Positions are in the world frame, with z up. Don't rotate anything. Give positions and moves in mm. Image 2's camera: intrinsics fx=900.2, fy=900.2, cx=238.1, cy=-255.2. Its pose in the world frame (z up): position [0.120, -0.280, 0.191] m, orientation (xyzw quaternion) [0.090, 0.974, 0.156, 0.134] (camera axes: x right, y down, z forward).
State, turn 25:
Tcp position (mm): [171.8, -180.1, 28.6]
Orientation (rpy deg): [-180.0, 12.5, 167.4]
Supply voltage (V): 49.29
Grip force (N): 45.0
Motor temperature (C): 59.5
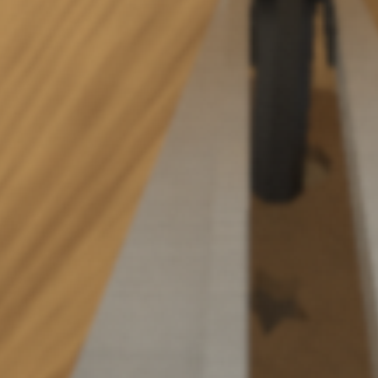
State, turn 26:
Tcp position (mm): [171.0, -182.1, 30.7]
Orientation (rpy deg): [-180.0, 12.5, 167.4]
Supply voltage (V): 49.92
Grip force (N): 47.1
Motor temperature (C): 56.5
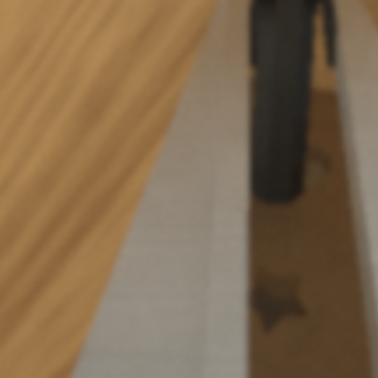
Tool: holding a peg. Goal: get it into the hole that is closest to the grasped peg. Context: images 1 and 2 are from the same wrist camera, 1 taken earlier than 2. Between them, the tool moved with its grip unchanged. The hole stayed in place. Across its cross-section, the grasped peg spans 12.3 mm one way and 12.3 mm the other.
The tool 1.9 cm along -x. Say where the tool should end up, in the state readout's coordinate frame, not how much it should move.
[152.0, -182.1, 30.7]
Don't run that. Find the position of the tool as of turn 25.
[171.8, -180.1, 28.6]
